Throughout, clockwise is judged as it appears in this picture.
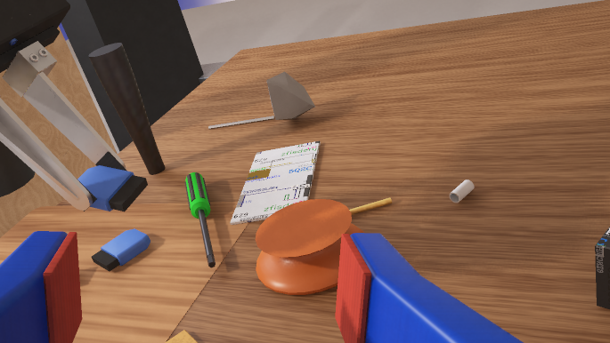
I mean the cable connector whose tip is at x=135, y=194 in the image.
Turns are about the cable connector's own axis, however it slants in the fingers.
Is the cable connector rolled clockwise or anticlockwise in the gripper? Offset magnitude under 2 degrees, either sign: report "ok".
anticlockwise
